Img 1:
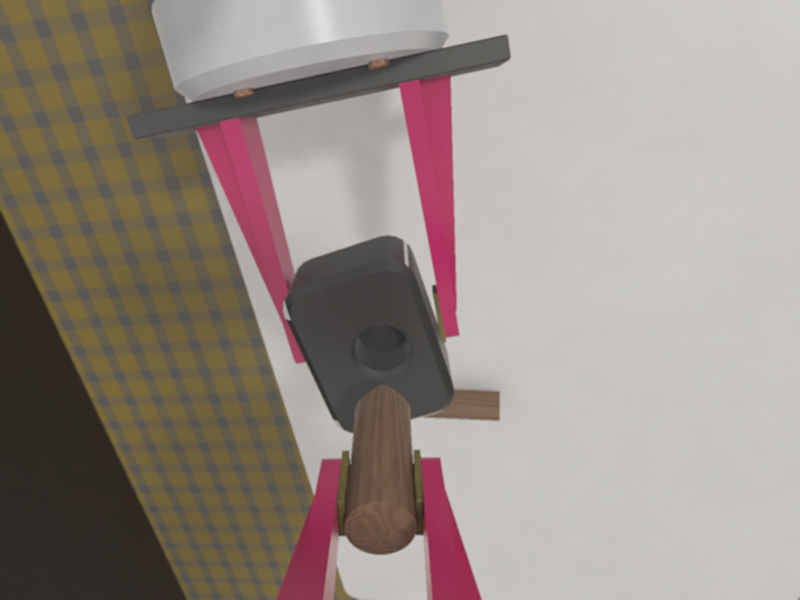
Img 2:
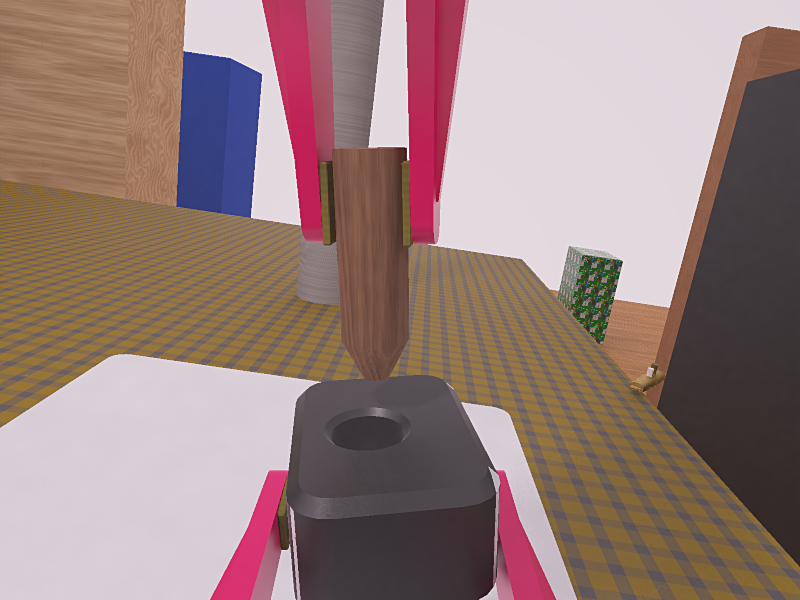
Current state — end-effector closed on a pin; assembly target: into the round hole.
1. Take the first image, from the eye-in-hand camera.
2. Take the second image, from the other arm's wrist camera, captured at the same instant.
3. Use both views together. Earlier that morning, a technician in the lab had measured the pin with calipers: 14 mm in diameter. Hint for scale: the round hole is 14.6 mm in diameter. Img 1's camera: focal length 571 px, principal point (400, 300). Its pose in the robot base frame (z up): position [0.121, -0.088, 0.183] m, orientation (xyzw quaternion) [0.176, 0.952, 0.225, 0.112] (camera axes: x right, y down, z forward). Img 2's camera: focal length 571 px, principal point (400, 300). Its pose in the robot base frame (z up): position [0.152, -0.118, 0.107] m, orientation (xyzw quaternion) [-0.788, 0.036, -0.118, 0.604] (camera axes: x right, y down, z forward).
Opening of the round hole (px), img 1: (382, 350)
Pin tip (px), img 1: (383, 394)
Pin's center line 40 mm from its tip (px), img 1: (380, 506)
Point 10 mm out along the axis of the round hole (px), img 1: (381, 370)
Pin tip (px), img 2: (376, 375)
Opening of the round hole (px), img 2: (367, 427)
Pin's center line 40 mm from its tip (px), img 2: (370, 179)
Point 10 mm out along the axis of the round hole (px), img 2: (366, 380)
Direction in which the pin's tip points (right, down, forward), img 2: [0.02, 0.96, 0.28]
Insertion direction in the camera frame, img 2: [0.02, 0.96, 0.28]
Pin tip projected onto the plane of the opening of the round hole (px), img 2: (377, 406)
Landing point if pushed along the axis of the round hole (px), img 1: (383, 379)

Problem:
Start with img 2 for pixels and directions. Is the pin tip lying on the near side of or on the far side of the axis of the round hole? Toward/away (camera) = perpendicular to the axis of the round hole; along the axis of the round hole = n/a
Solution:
Far side

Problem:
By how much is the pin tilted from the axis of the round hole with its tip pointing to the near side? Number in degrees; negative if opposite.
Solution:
0

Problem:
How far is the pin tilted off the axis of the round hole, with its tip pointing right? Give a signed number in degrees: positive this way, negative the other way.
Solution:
0
